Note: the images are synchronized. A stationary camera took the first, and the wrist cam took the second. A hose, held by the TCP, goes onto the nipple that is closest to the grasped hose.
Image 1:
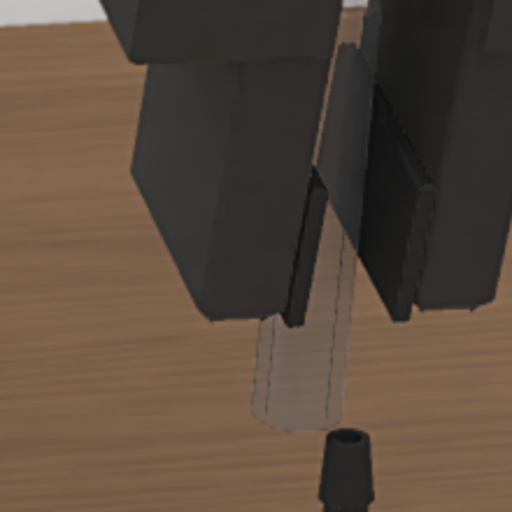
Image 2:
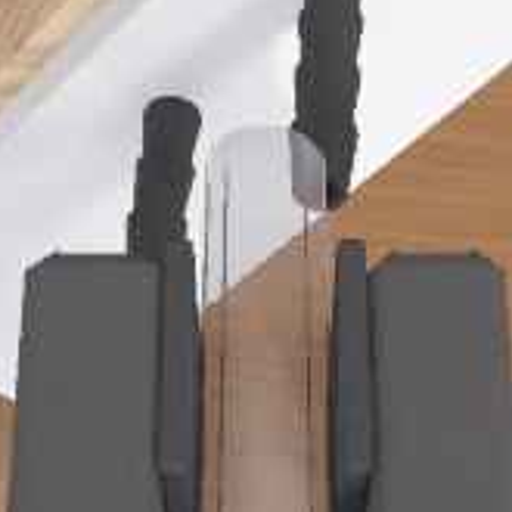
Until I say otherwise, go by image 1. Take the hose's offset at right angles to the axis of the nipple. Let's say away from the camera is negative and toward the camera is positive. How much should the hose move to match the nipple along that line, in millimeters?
+2 mm
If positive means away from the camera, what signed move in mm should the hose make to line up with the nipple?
-2 mm
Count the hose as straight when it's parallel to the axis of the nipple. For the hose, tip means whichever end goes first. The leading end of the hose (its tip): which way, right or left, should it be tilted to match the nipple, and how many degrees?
Right, 3°
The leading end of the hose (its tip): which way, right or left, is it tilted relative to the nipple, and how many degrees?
Left, 3°
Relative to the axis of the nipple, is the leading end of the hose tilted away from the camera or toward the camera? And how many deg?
Toward, 1°
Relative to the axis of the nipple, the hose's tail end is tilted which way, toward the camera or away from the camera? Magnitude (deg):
Away, 1°
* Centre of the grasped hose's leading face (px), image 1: (296, 415)
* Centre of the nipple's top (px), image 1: (348, 437)
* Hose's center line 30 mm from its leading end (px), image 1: (324, 107)
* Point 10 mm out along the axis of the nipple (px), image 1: (351, 337)
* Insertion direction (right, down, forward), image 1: [-0.06, 0.89, 0.45]
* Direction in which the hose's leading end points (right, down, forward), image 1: [-0.12, 0.90, 0.42]
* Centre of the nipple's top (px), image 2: (320, 191)
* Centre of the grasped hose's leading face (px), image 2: (265, 166)
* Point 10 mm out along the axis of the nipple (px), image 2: (313, 296)
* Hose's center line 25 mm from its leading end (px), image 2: (265, 453)
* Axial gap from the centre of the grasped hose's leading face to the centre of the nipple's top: 1 mm
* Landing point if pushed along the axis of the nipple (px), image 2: (266, 154)
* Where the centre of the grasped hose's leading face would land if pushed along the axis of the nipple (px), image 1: (295, 427)
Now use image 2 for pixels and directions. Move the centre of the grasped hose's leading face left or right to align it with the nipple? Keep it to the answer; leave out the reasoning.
Right
